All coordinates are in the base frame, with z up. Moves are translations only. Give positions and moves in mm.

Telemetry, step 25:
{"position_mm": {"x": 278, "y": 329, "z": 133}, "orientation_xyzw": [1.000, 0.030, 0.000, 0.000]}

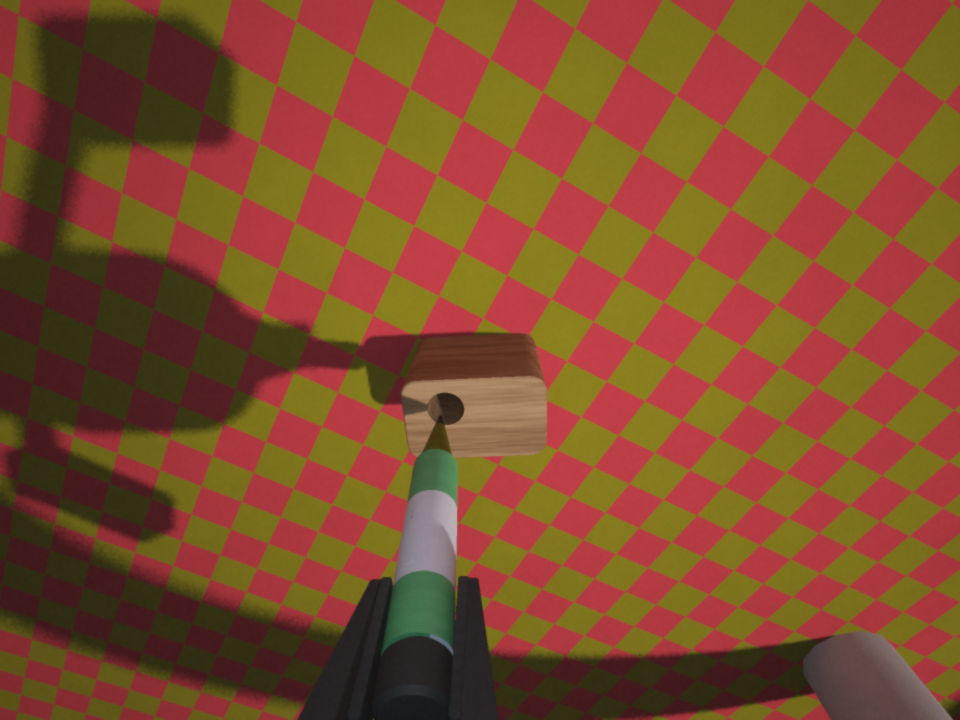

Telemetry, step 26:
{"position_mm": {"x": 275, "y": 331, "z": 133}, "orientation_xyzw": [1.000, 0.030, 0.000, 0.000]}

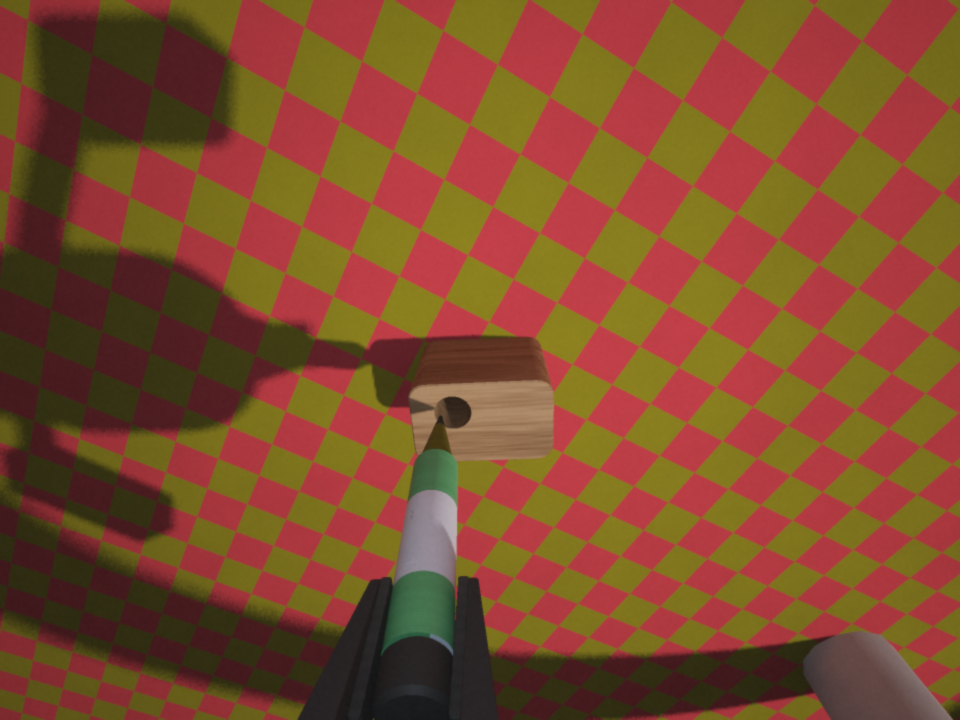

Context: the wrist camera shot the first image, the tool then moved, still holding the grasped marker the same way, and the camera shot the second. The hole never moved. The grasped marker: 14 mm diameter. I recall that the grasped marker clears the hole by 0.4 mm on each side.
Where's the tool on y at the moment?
331 mm
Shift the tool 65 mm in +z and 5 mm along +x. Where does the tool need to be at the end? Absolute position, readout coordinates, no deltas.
{"x": 280, "y": 331, "z": 198}
